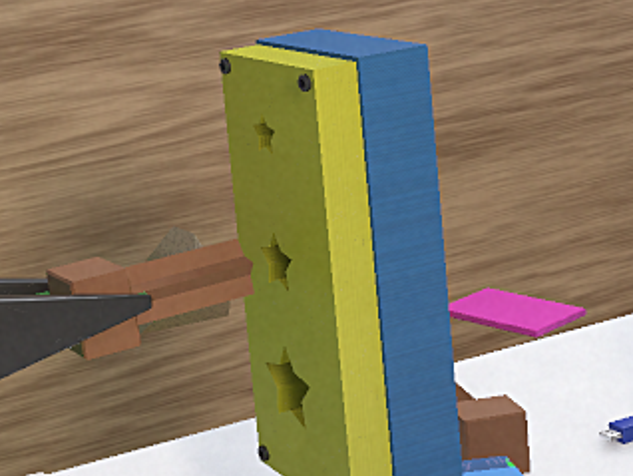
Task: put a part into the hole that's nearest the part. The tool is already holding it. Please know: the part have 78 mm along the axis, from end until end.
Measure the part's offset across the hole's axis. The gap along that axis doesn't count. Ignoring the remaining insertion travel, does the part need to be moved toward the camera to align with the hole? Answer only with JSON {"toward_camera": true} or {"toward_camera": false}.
{"toward_camera": true}

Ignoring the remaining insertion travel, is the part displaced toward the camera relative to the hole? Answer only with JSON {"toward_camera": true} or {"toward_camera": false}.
{"toward_camera": false}

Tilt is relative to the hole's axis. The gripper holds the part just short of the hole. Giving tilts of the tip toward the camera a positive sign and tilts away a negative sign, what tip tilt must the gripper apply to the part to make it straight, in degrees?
-4°
